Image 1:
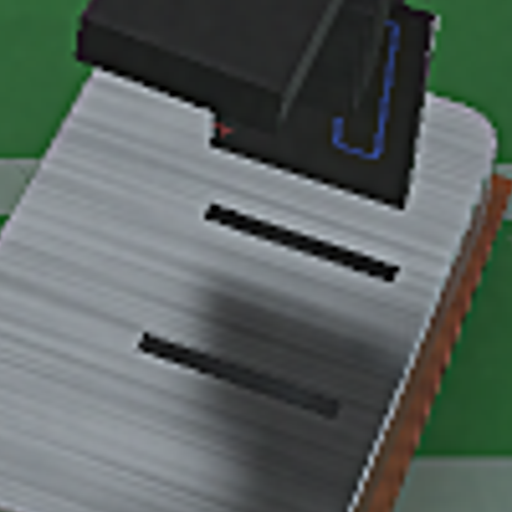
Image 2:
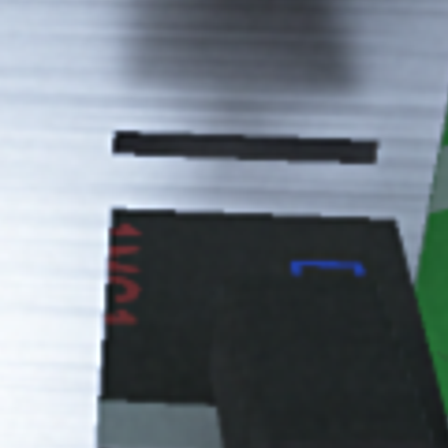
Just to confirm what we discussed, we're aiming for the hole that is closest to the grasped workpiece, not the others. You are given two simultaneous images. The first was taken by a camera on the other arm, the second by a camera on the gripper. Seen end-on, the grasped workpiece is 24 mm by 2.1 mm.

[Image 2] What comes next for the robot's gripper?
It's lined up and straight, so guide it straight in.
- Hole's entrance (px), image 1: (300, 242)
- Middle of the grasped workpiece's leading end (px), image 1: (308, 172)
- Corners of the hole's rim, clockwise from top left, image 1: (210, 203), (399, 267), (392, 283), (202, 218)
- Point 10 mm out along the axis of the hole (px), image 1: (306, 191)
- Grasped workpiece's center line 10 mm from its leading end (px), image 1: (315, 117)
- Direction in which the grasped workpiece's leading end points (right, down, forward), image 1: [-0.08, 0.71, 0.70]
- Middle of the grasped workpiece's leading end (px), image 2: (251, 222)
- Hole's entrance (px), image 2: (244, 147)
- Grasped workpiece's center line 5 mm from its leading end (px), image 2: (254, 253)
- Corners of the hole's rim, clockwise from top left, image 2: (113, 130), (379, 140), (375, 164), (112, 155)
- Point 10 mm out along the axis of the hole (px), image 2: (249, 201)
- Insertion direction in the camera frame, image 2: [0.08, -0.58, 0.81]
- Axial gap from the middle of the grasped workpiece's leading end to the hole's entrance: 13.5 mm
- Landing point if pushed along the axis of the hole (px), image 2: (244, 148)
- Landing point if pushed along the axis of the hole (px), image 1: (300, 242)
